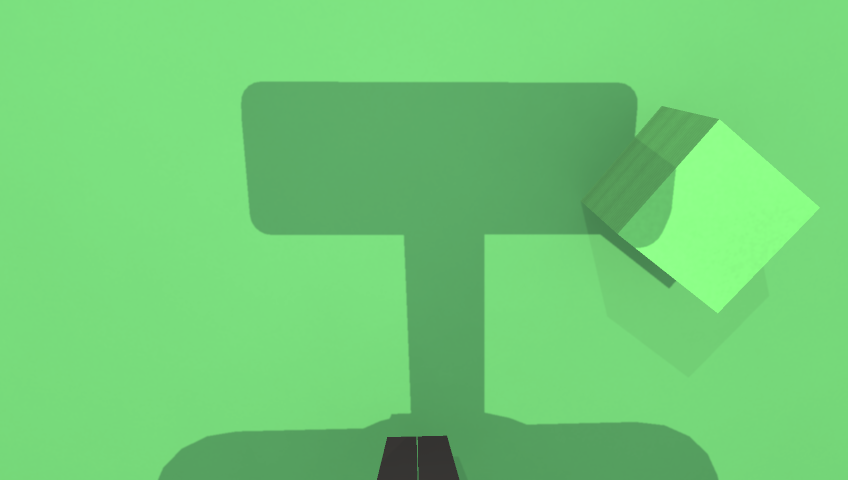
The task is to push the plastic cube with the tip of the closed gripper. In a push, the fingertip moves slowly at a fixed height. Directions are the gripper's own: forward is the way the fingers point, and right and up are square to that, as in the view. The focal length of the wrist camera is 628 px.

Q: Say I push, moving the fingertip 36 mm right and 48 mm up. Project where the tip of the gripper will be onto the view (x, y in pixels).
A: [630, 218]

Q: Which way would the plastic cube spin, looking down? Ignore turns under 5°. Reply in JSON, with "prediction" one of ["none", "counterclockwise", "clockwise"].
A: {"prediction": "clockwise"}

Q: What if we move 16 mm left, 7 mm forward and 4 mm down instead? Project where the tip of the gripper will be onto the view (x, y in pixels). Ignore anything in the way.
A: [337, 469]
